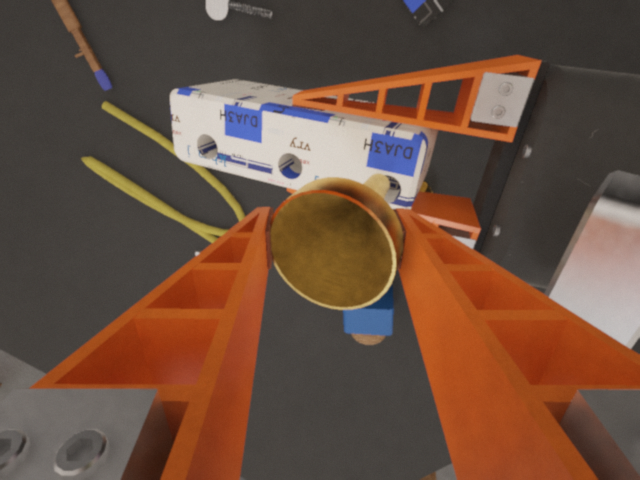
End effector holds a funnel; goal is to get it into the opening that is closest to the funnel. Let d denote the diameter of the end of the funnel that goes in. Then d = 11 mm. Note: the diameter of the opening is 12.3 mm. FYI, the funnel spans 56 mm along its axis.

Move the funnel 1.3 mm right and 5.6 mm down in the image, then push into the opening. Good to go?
Yes. It's already straight, so go ahead.
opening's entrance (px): [386, 189]
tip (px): [378, 184]
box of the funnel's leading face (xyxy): [367, 173, 389, 194]
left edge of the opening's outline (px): [372, 187]
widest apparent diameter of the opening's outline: 29 px
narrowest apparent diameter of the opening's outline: 27 px
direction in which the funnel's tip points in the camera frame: [0.39, -0.45, 0.81]
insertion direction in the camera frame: [0.38, -0.43, 0.82]
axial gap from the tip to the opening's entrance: 10.7 mm
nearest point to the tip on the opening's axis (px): [380, 198]
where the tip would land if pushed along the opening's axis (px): [384, 175]
